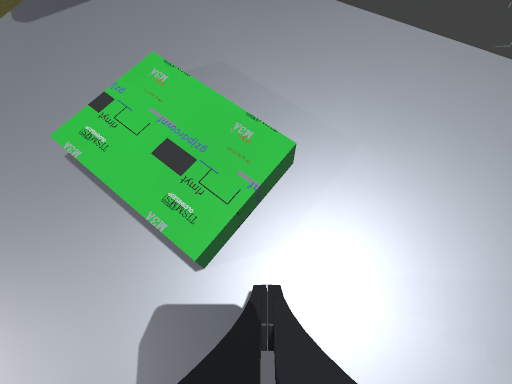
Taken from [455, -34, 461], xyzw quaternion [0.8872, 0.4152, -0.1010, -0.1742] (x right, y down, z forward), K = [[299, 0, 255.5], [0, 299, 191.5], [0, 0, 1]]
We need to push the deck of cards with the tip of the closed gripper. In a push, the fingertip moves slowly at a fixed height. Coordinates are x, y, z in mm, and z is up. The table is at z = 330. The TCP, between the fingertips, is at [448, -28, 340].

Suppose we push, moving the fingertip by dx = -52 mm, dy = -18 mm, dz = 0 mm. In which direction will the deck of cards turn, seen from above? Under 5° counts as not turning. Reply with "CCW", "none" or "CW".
CW
